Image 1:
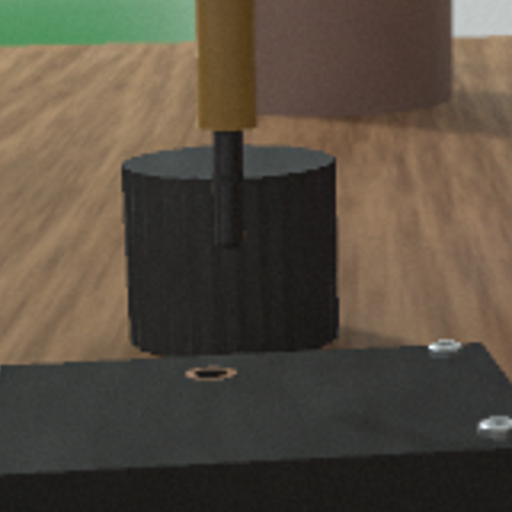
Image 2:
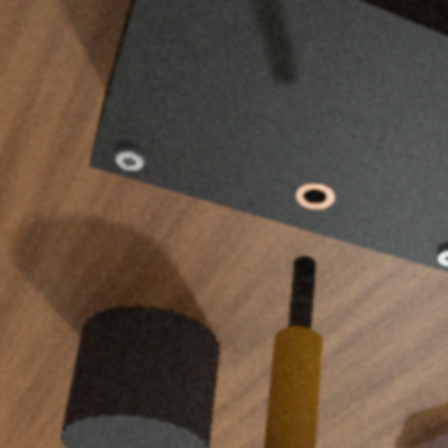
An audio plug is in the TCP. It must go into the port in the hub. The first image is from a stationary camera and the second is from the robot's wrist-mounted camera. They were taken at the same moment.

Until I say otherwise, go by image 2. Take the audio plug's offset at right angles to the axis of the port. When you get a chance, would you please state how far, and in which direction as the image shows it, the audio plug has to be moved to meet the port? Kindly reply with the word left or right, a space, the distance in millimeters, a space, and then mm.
right 1.0 mm

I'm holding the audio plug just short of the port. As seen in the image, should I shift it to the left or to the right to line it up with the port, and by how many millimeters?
To the right, 1.0 mm

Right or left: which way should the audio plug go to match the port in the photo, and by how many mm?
Right, 1.0 mm

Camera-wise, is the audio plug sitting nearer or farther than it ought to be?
nearer
